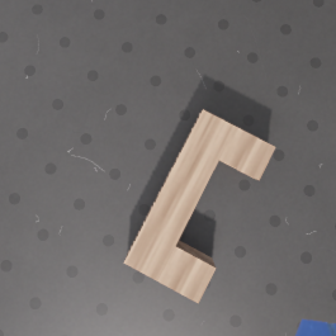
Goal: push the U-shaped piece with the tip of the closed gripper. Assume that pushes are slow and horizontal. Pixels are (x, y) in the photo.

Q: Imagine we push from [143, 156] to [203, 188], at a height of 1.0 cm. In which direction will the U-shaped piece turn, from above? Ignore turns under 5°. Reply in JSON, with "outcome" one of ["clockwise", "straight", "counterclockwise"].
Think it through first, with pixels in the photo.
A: In the photo, it goes mostly right.
The center of mass is at [192, 198].
The push's line passes above the center of mass.
Pushing right, above the center of mass, turns it clockwise.
Answer: {"outcome": "clockwise"}
